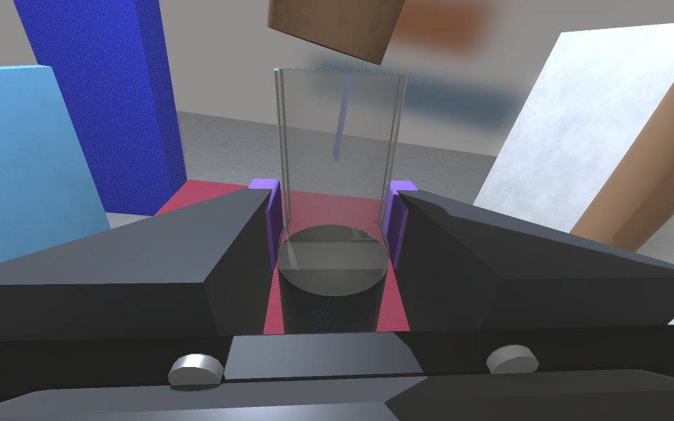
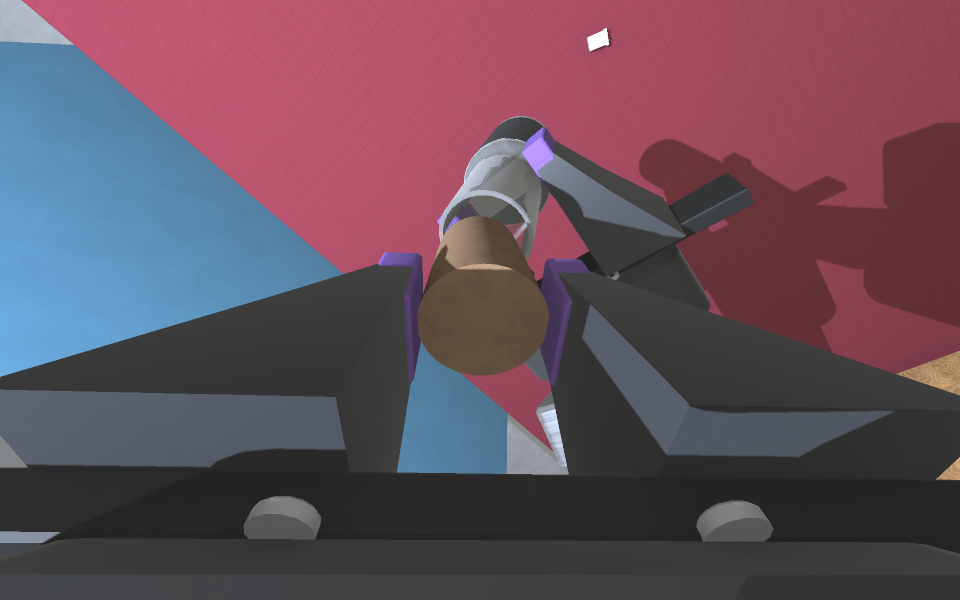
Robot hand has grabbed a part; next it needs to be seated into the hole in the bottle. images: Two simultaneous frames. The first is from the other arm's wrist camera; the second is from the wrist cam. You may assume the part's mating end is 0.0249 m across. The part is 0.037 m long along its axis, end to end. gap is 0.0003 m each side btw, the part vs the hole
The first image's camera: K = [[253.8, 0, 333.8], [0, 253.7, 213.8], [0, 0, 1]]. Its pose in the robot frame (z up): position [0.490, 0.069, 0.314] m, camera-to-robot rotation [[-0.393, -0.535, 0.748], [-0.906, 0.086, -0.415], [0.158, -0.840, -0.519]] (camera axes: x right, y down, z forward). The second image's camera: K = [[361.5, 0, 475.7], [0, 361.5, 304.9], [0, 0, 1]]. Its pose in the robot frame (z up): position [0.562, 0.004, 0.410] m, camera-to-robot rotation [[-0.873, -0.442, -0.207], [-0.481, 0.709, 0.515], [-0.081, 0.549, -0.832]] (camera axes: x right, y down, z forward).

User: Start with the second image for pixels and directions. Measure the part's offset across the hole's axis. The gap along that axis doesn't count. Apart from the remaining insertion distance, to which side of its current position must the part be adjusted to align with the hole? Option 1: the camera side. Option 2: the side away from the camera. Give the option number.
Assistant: 1
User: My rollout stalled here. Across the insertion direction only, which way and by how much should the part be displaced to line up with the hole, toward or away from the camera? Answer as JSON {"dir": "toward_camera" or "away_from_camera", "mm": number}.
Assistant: {"dir": "toward_camera", "mm": 3.8}
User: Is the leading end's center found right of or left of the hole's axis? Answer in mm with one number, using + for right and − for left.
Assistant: 0.0
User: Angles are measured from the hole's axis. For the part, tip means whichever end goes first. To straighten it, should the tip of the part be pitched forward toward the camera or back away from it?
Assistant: The tip should be pitched forward toward the camera.
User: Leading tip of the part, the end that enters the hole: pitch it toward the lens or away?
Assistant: Toward the lens
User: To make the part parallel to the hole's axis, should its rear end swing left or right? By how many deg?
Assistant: left, 9°
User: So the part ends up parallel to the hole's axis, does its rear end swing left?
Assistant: yes
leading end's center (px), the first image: (325, 47)
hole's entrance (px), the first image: (340, 70)
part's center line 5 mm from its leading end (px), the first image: (332, 16)
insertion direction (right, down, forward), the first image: [-0.04, 0.87, 0.50]
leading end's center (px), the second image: (478, 255)
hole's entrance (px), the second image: (485, 238)
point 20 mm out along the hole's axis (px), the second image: (470, 273)
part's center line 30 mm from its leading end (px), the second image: (481, 306)
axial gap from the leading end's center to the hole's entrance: 4.0 mm
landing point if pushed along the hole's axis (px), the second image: (480, 248)
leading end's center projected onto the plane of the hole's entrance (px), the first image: (325, 70)
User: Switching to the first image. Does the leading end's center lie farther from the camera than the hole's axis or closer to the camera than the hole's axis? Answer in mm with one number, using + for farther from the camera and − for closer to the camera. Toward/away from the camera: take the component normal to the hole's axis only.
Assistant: -2.0
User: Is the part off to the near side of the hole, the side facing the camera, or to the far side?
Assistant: near
